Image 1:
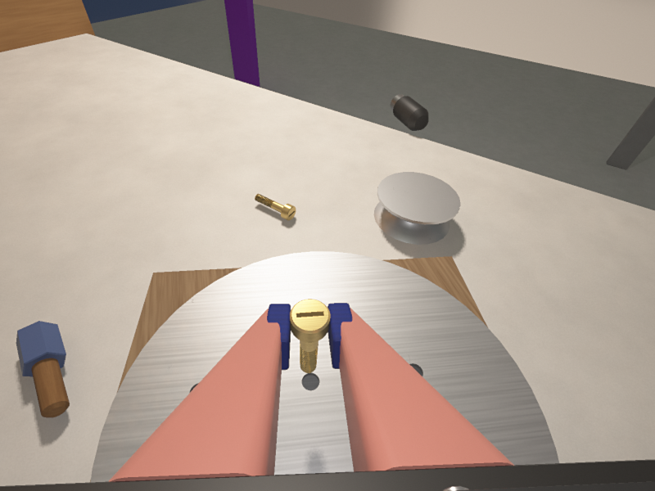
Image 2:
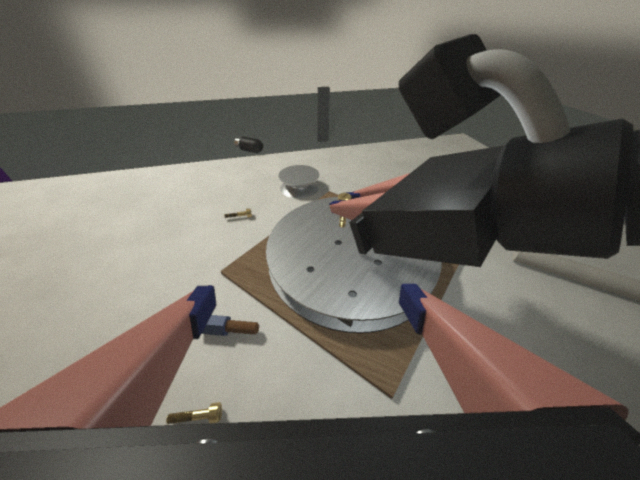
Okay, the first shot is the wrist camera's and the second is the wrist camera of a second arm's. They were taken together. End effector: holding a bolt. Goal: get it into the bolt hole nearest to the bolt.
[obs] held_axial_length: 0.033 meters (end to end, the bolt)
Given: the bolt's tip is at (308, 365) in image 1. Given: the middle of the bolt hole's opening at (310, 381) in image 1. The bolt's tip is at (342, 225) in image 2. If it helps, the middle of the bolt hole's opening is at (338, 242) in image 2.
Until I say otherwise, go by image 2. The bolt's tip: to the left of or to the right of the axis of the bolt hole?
Right

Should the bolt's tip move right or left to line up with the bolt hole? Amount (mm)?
Left, 2.7 mm

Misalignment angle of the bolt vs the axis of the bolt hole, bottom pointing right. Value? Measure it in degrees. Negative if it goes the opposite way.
0.0

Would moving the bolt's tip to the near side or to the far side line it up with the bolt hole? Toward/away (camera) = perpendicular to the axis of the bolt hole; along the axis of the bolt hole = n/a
Far side

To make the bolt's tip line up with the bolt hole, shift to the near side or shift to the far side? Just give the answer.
Far side
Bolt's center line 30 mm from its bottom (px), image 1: (309, 319)
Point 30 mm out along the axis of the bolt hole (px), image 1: (312, 346)
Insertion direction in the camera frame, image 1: [-0.05, 0.69, 0.72]
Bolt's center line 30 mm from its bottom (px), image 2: (344, 198)
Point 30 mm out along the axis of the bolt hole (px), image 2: (339, 218)
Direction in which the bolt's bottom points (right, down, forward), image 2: [0.00, 0.74, 0.67]
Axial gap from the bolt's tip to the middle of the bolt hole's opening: 24.8 mm
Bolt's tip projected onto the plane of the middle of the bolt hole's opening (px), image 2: (340, 245)
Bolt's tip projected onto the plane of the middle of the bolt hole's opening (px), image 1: (307, 392)
